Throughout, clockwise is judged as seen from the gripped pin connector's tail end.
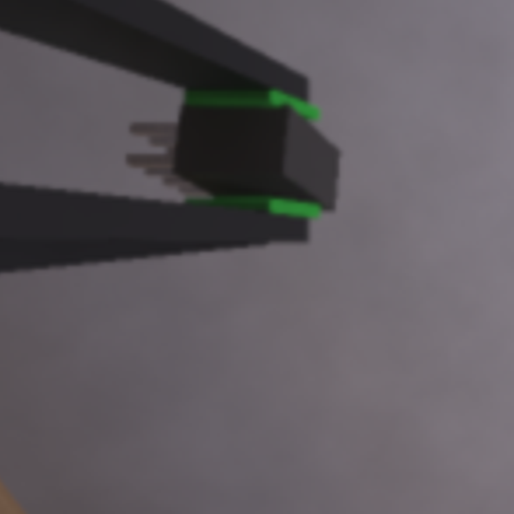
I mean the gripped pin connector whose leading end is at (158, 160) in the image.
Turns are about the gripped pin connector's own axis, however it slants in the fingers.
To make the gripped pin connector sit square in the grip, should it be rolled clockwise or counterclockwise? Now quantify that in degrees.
13° counterclockwise
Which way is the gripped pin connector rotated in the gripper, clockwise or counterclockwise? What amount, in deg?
13° clockwise
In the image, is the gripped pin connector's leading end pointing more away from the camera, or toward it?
away
